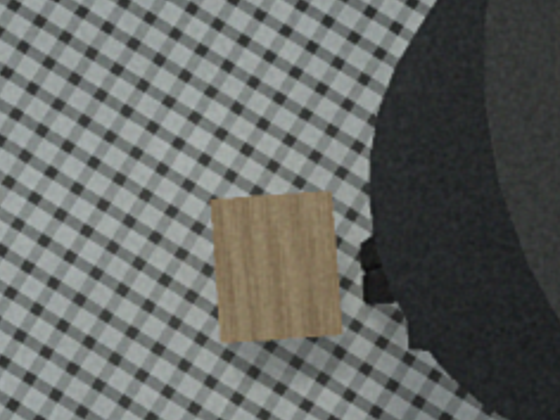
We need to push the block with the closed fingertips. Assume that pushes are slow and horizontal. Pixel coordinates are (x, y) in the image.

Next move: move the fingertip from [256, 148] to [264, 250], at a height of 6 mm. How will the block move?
It slides along with almost no turn.

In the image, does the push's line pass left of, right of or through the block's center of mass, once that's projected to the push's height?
Through it

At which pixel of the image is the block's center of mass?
[269, 274]

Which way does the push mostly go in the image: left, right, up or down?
down
